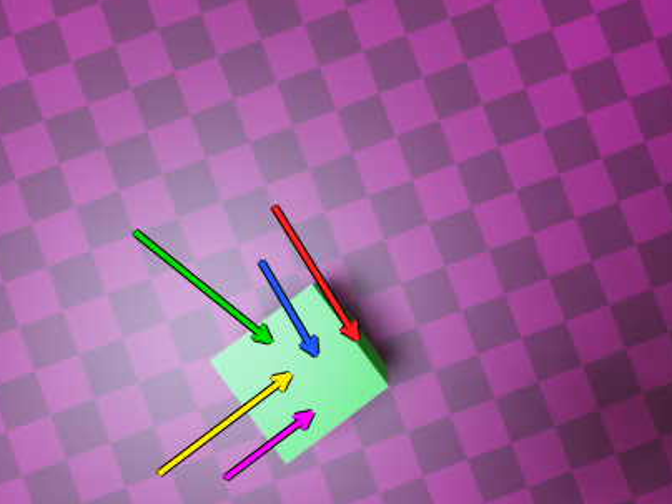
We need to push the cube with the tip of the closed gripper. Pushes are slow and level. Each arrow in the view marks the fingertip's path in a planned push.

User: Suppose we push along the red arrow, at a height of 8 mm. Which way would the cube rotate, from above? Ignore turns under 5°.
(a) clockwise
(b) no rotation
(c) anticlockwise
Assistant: a
